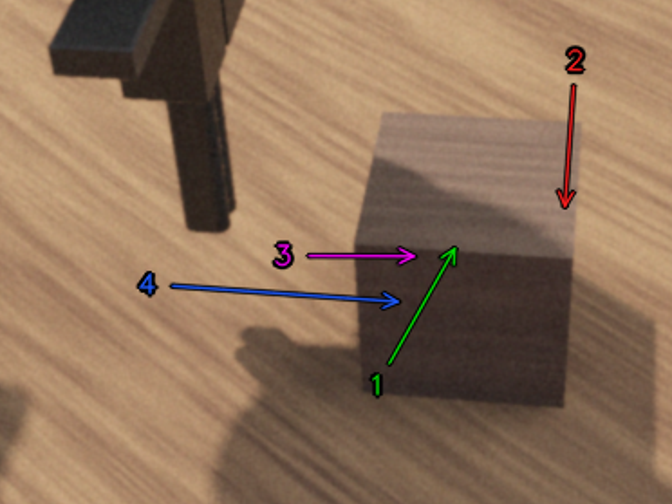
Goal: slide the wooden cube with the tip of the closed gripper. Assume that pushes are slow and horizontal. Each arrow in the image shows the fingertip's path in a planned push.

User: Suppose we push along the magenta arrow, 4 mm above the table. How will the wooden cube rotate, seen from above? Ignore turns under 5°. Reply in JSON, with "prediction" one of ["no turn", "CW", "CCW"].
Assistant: {"prediction": "CW"}
